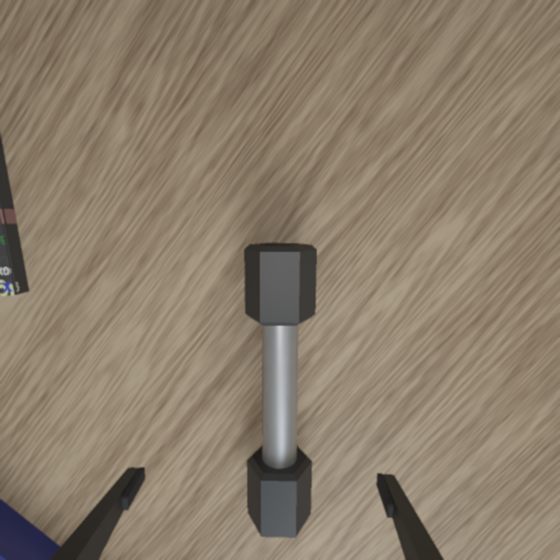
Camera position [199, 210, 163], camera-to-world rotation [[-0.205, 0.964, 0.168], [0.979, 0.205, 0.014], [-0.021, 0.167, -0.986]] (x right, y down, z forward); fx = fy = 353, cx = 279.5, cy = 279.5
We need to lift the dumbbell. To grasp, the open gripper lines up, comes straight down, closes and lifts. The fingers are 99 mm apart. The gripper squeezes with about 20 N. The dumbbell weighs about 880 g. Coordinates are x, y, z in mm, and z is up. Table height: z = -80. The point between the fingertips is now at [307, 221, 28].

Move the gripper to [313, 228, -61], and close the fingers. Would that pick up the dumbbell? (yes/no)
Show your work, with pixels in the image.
Open fingertips: [205, 391] and [350, 394]
Their height above the table: 19 mm
Way in: clear.
The fingers overlap it by 13 mm from their tips.
Width at the pads: 23 mm
Once gripped, the pads press on it head-on.
Weight: about 880 g
Center of mass: [279, 389], 3 mm horizontally from the middle of where it's gripped
The pads can hold that.
Answer: yes
